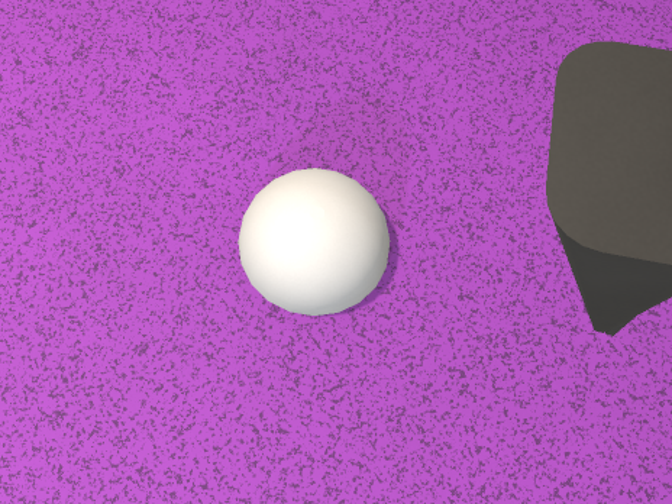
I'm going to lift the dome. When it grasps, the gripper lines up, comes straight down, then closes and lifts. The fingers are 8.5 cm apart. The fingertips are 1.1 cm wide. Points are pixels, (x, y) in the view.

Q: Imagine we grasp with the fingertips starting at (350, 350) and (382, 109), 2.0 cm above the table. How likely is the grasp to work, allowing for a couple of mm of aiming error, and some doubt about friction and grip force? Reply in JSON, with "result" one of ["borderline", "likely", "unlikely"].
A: {"result": "unlikely"}
